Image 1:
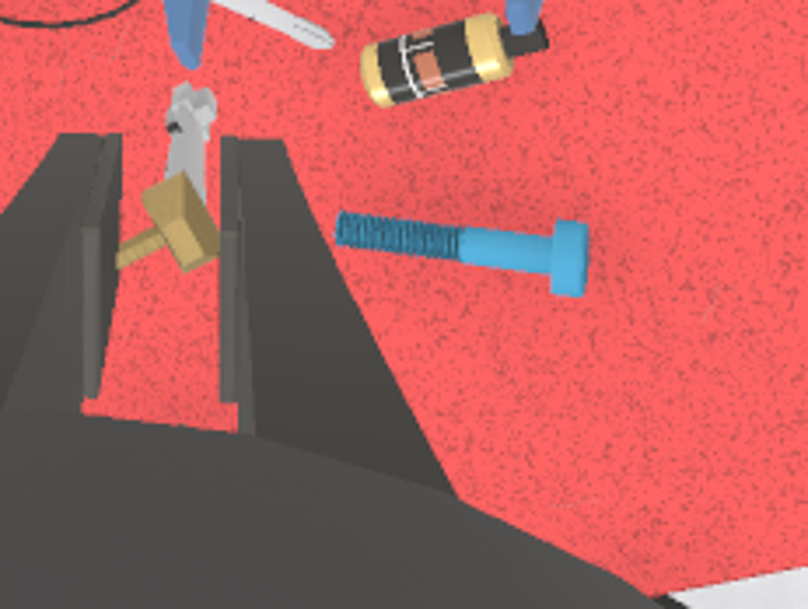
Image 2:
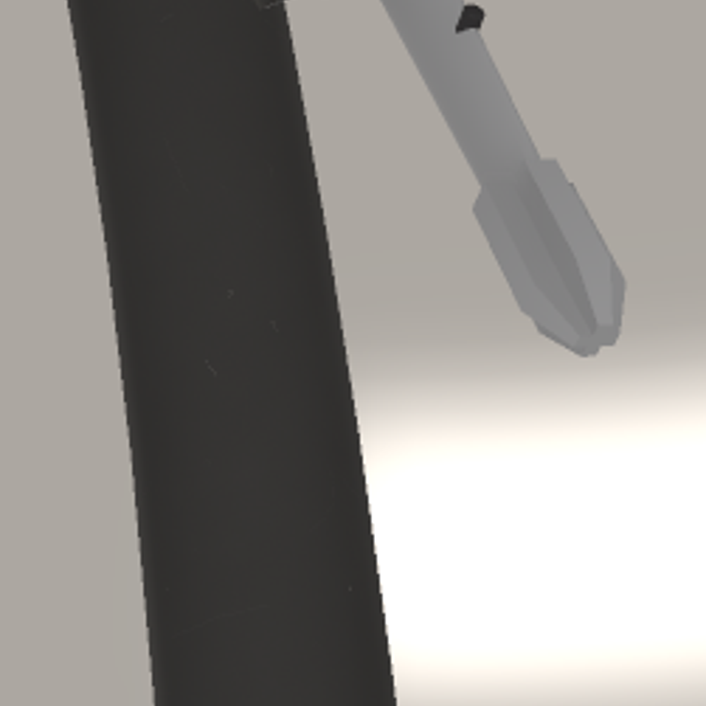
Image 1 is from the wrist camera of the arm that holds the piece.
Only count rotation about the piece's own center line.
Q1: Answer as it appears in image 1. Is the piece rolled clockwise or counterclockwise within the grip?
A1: counterclockwise

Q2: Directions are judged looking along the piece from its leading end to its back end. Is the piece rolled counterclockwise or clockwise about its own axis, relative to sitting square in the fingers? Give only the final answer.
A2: clockwise
